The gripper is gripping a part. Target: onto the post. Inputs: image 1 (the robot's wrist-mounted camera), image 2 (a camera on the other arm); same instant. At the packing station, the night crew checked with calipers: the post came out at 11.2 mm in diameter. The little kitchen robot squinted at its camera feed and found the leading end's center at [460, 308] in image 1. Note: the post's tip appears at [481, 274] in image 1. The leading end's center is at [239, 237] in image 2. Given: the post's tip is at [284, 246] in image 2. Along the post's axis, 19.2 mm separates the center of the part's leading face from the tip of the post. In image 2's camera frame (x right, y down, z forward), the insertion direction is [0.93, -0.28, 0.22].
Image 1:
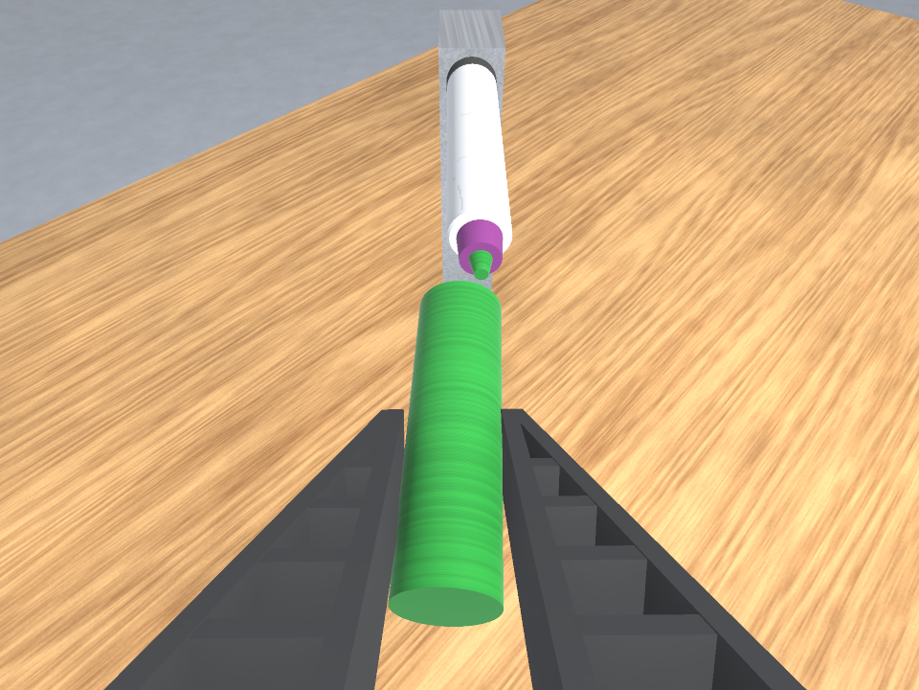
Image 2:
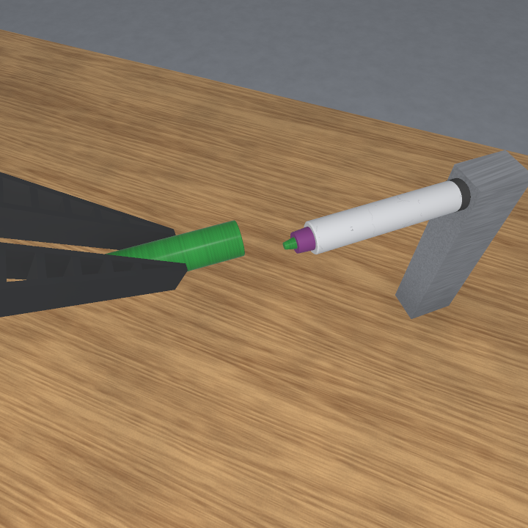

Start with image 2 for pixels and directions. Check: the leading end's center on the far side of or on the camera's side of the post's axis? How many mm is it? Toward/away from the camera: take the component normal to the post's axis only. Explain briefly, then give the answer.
Image 2: leading end at [239, 237], post at [284, 246]
Image 1: leading end at [460, 308], post at [481, 274]
Let g be the gap along the axis, d the offset away from image 2's camera, and s the offset downward in image 2
s ≈ -9.0 mm
In image 2 it looks 17.5 mm out along the axis: 0.96 g + 0.27 d + 0.01 s = 17.5
In image 1 it looks -4.4 mm across the axis (right is positive): -0.66 d + 0.75 s = -4.4
Solving: g = 19.3 mm, d = -3.6 mm
Final answer: 3.6 mm to the camera's side

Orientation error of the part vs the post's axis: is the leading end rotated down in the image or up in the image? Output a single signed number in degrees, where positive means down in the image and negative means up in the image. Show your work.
Leading end at [239, 237]
30 mm back along its center line: [171, 256]
If it were straight, that would be at [171, 257]
The difference has a component of 1.3 px up in the image
At about 2.38 px/mm, that's 1.3 / 2.38 = 0.5 mm
Its back end leans asin(0.5 / 30) = 1° that way, so its leading end points down in the image
Final answer: 1

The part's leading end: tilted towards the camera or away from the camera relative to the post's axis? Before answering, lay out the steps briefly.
If it were straight, the part would be seen about 80° from end-on
It's seen about 83° from end-on
Its back end leans 83 - 80 = 3° away from the camera, so its leading end points towards the camera
Final answer: Towards

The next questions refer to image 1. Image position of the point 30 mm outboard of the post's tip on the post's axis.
[486, 377]

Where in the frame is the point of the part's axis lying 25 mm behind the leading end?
[455, 415]

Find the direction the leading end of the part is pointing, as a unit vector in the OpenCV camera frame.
[0.04, -0.75, 0.66]

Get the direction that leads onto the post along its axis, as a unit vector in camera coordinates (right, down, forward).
[-0.01, -0.73, 0.69]

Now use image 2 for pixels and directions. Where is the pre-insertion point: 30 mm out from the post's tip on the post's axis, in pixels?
[220, 265]

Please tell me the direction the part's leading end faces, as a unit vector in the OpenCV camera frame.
[0.95, -0.27, 0.16]

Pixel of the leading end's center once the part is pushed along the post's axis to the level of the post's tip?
[280, 226]

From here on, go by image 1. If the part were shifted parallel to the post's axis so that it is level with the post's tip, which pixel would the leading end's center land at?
[459, 246]

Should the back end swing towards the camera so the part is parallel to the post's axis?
Yes
